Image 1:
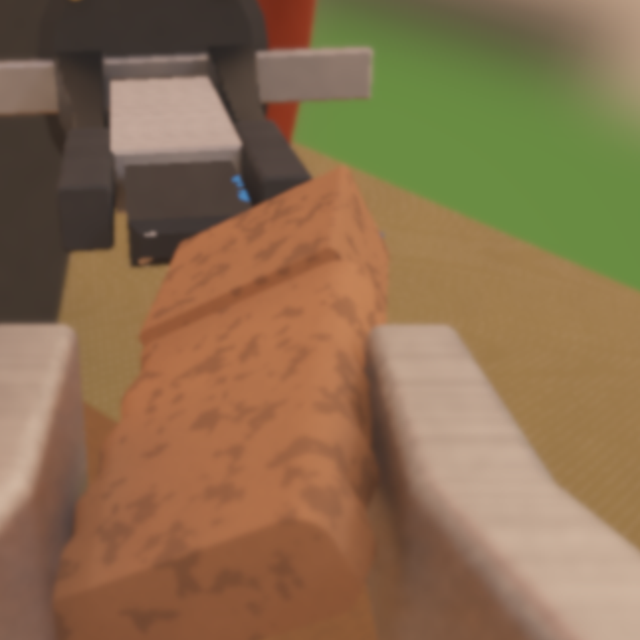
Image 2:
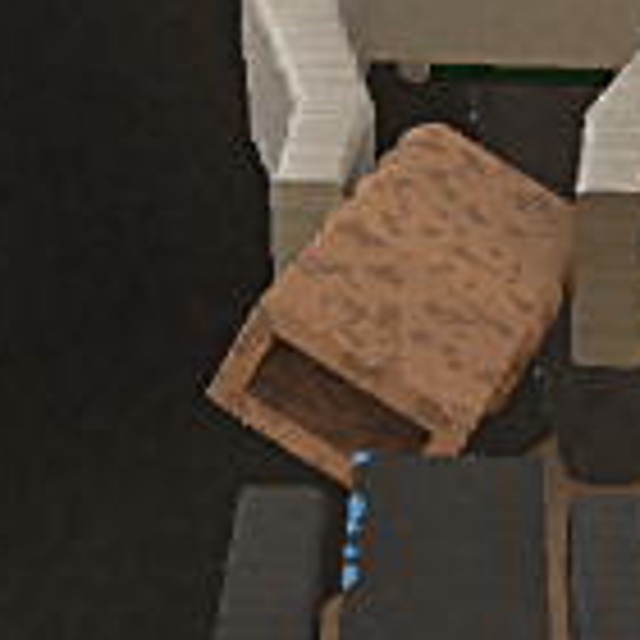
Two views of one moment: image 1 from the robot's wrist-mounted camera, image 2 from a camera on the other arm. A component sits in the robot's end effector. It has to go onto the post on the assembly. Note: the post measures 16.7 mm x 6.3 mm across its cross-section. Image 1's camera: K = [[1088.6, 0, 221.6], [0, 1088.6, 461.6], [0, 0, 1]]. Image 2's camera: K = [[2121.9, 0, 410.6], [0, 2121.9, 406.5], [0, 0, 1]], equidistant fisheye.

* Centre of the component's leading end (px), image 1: (282, 250)
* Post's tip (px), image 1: (192, 244)
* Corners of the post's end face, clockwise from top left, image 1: (139, 235), (244, 229), (244, 253), (141, 258)
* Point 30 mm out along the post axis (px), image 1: (211, 326)
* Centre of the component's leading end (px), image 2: (337, 412)
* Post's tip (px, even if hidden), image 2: (448, 475)
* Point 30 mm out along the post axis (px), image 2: (452, 320)
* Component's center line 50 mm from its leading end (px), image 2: (464, 240)
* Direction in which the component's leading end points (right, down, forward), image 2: [-0.26, 0.39, -0.88]
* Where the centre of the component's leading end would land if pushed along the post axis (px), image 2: (331, 461)
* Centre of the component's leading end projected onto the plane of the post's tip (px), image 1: (273, 230)

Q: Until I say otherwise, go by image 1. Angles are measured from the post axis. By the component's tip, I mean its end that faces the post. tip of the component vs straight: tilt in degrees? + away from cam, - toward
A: -2°

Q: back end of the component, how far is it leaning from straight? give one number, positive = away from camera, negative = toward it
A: +2°

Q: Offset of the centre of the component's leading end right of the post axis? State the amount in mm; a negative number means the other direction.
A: +10

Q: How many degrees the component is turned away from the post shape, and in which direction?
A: 27° counterclockwise

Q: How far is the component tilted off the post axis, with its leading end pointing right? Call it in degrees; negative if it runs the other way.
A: +15

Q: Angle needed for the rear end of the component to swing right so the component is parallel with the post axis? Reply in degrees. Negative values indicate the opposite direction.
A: +15

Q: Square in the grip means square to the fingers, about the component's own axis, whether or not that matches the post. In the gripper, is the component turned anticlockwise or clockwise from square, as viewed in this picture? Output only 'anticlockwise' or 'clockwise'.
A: anticlockwise

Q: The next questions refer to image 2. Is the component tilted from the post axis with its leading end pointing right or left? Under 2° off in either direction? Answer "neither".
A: Left

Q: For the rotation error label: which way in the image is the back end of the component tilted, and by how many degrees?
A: Right, 14°

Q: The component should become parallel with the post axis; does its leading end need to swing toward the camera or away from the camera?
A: Away
